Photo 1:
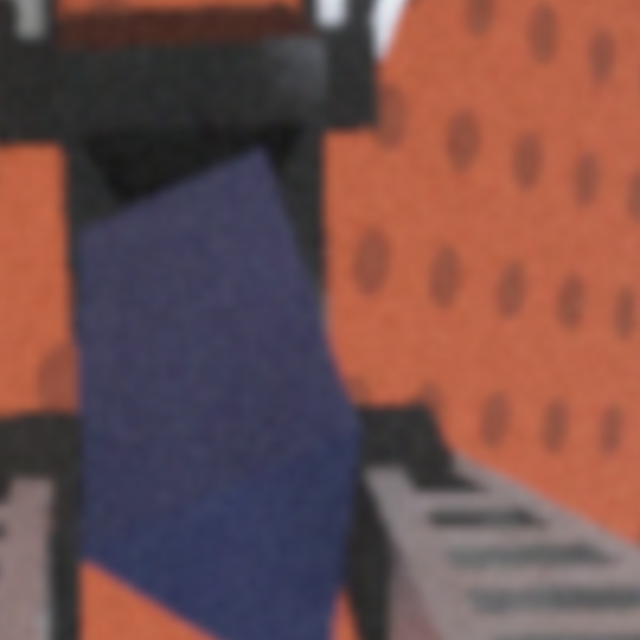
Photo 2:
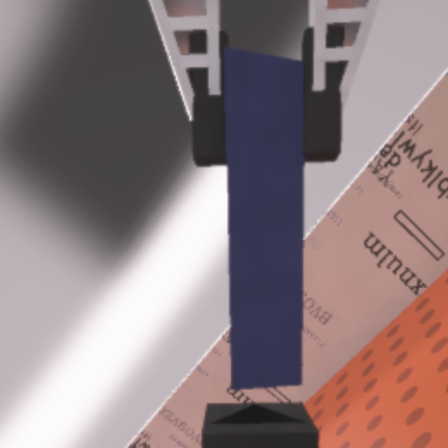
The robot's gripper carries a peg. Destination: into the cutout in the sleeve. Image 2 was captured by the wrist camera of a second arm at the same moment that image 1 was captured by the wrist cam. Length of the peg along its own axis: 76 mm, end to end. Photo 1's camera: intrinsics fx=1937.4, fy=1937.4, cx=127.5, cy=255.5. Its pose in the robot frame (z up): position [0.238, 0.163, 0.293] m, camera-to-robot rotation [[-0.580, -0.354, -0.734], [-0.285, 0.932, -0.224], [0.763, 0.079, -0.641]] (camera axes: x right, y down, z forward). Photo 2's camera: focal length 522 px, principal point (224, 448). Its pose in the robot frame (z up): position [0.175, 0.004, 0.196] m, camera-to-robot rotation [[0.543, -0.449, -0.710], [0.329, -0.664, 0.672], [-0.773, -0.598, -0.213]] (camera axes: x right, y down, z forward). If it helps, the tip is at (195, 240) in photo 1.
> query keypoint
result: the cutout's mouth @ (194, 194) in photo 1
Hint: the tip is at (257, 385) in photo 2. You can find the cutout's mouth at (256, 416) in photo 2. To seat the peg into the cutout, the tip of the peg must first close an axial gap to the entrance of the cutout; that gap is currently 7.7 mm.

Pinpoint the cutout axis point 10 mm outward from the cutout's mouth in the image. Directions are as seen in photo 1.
(198, 212)

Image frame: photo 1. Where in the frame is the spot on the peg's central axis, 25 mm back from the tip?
(208, 317)

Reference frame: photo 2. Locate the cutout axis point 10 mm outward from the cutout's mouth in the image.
(257, 379)

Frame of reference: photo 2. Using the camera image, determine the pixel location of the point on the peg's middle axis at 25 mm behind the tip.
(256, 290)

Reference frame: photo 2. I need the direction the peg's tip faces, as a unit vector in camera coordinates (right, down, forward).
[0.02, 0.97, 0.23]

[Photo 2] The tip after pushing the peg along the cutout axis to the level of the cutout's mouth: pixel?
(257, 413)

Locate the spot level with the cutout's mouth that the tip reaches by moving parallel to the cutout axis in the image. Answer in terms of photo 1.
(192, 225)

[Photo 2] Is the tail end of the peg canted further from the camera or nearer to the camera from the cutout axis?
further

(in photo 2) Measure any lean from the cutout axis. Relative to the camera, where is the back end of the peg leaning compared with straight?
Away from the camera

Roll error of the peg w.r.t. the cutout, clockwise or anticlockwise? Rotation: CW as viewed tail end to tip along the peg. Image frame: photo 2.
anticlockwise

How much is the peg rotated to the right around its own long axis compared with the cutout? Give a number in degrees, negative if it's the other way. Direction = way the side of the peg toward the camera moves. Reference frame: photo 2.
23

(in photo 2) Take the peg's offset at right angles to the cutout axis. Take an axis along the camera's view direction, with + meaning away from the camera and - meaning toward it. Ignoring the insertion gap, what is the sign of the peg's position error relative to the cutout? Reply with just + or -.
+

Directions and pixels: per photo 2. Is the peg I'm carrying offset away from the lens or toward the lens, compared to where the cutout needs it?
It's offset away from the lens.

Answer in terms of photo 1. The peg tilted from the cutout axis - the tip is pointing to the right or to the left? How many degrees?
1° left
